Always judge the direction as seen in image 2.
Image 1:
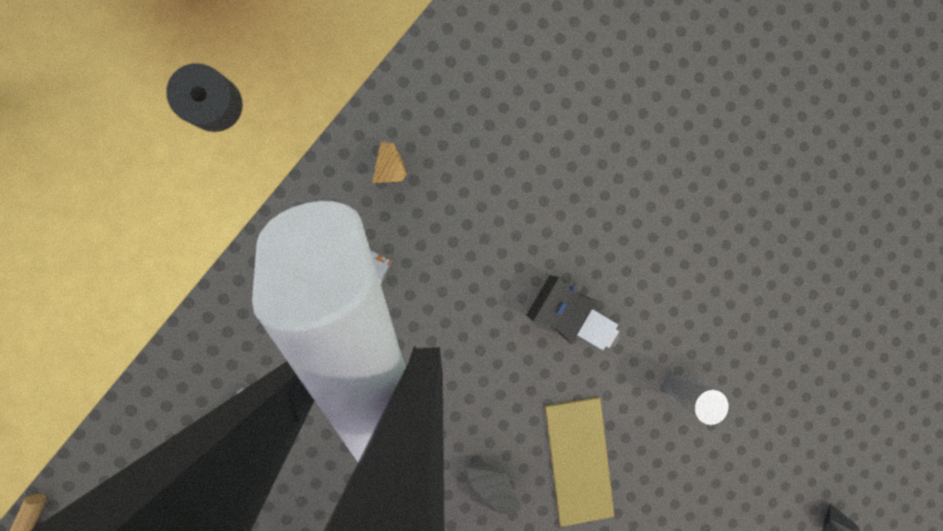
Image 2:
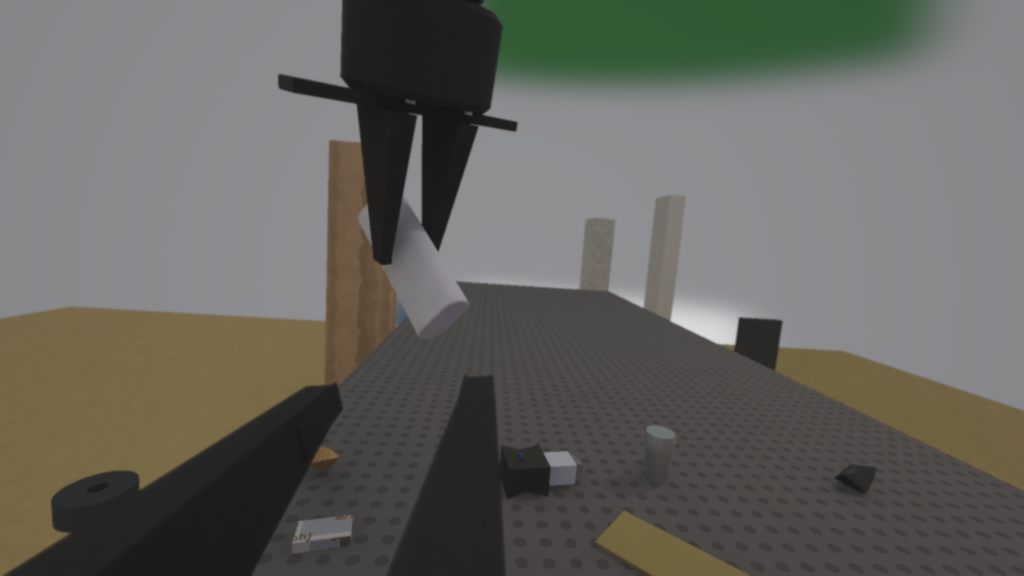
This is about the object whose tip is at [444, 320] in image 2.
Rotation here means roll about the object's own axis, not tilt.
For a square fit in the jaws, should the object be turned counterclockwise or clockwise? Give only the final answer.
Counterclockwise
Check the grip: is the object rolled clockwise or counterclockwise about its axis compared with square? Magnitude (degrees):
Clockwise, 19 deg
